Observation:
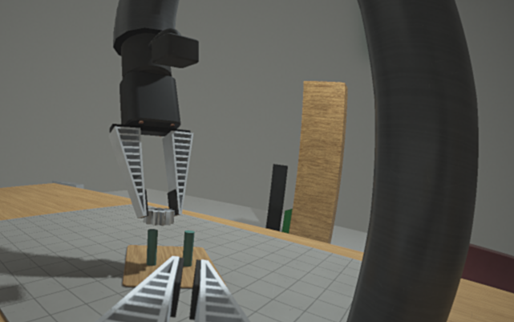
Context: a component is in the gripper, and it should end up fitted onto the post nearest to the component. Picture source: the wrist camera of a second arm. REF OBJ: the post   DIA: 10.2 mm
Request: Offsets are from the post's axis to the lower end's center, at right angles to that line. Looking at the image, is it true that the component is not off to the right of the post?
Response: No

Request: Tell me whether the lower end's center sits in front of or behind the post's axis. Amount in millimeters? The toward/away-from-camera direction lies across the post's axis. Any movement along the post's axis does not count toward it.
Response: Hard to tell from this view: somewhere between 5.0 mm in front and 11.0 mm behind. A closer look or another angle would help.

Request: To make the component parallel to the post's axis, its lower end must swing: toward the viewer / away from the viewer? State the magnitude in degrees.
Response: 2° away
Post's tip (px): [152, 230]
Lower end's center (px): [158, 222]
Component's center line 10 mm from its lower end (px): [159, 212]
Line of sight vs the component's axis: 79°
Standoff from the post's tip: 8.1 mm
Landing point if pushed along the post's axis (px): [158, 230]
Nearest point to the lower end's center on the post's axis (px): [153, 222]
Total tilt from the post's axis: 2°
